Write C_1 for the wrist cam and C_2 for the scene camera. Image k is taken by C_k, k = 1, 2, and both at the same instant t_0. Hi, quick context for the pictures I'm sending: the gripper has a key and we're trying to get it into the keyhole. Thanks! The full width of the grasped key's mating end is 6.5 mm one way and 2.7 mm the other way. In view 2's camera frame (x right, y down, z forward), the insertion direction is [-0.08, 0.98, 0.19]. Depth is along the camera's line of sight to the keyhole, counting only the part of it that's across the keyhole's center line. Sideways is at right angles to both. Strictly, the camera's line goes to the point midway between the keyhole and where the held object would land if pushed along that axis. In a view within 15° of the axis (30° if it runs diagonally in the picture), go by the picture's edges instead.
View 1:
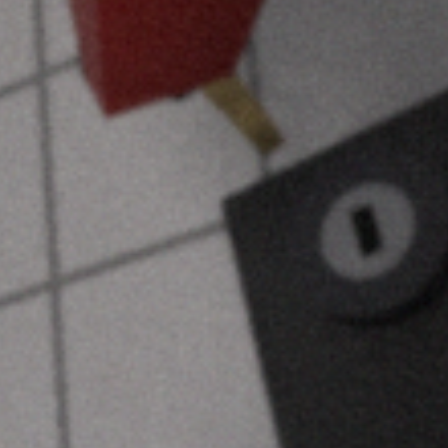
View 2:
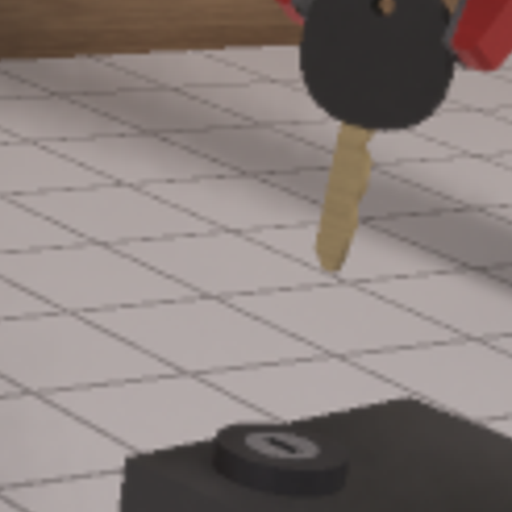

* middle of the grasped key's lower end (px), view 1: (272, 143)
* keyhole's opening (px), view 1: (366, 230)
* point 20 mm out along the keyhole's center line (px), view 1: (294, 172)
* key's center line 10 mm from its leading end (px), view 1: (235, 102)
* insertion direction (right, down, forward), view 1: [0.58, 0.27, 0.77]
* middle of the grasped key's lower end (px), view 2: (331, 270)
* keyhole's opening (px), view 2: (282, 445)
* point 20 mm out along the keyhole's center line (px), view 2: (297, 335)
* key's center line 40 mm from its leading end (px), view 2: (379, 41)
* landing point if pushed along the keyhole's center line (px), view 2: (307, 449)
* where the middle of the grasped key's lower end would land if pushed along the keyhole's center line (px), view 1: (393, 242)
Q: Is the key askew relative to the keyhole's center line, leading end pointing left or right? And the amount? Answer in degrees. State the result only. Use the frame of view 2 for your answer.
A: left, 4°
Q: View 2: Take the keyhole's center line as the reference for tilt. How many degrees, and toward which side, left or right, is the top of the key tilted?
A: 4 degrees, right
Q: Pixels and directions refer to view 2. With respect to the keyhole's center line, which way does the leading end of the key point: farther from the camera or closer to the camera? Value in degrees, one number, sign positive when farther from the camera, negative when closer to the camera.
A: -5
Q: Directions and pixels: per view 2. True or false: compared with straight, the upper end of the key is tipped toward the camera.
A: False
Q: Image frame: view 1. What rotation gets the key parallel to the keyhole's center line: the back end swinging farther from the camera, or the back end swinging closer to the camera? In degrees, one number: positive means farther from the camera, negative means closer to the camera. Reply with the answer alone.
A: +3
